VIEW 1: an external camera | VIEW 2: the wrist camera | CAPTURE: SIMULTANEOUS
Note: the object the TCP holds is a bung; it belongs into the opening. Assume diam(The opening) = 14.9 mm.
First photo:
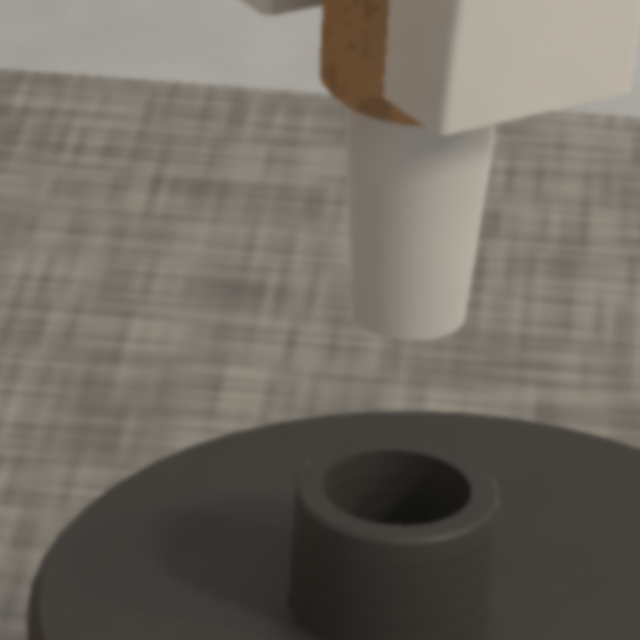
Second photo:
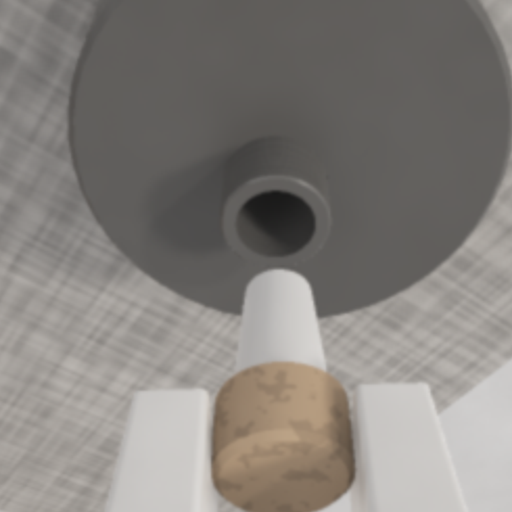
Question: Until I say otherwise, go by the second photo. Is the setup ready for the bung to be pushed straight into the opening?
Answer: Yes. It's lined up and straight, so guide it straight in.
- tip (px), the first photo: (408, 313)
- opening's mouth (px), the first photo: (397, 487)
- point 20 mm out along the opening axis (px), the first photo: (408, 310)
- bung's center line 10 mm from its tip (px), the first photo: (414, 221)
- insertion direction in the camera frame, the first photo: [-0.03, 0.85, 0.53]
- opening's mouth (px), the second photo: (275, 225)
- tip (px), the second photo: (278, 295)
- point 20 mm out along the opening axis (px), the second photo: (277, 295)
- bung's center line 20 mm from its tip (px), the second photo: (280, 383)
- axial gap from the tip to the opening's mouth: 20 mm
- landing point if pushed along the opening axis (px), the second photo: (276, 225)
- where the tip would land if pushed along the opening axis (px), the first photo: (396, 488)
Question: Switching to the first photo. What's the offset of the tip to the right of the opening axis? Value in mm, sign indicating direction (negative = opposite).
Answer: 0
